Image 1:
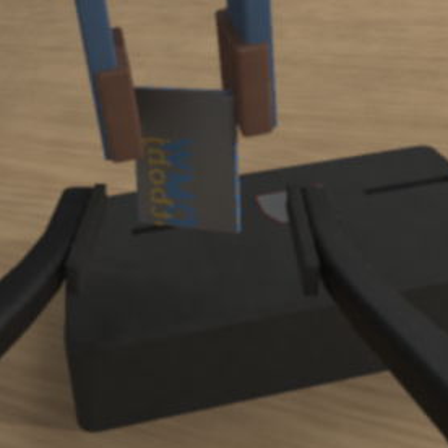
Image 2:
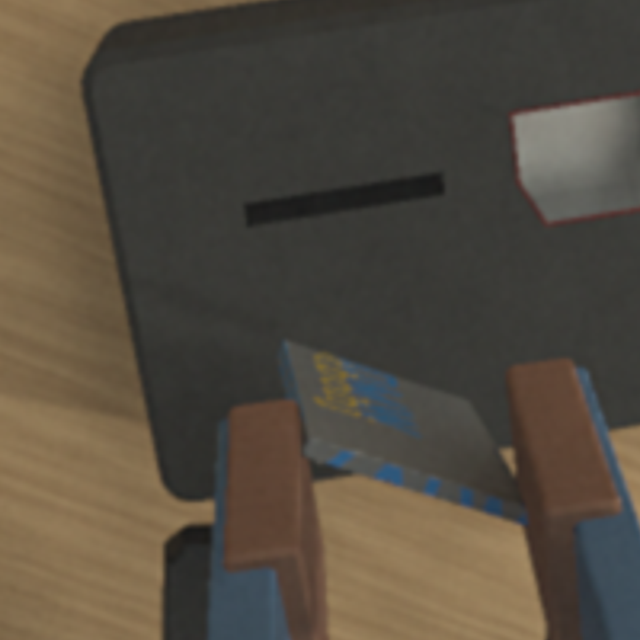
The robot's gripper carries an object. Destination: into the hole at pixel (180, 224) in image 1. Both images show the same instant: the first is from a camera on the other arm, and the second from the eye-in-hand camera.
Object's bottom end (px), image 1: (188, 226)
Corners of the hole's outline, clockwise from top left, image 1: (131, 229), (226, 212), (228, 219), (132, 235)
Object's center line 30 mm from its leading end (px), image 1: (183, 97)
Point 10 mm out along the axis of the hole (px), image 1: (176, 189)
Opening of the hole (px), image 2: (345, 199)
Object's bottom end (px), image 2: (373, 378)
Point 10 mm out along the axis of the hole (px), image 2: (351, 225)
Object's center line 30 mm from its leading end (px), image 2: (416, 475)
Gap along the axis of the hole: 0.011 m
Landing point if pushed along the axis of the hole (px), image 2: (366, 341)
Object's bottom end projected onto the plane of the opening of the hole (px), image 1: (192, 267)

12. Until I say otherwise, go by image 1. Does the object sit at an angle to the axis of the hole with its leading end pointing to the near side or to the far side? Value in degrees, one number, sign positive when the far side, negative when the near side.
-7

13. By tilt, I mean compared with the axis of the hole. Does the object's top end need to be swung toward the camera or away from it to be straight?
The top end needs to be swung toward the camera.

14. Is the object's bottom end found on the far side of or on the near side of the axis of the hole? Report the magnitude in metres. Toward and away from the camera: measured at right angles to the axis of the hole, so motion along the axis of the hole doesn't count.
Near side, 0.019 m

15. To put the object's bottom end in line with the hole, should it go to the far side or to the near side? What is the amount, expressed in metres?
Far side, 0.019 m

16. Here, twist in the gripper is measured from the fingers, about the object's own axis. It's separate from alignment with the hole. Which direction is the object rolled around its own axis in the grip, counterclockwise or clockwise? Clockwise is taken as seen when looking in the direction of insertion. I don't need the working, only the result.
Clockwise

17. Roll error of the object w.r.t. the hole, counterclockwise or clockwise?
Clockwise

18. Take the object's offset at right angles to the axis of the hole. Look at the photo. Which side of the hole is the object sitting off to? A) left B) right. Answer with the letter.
B
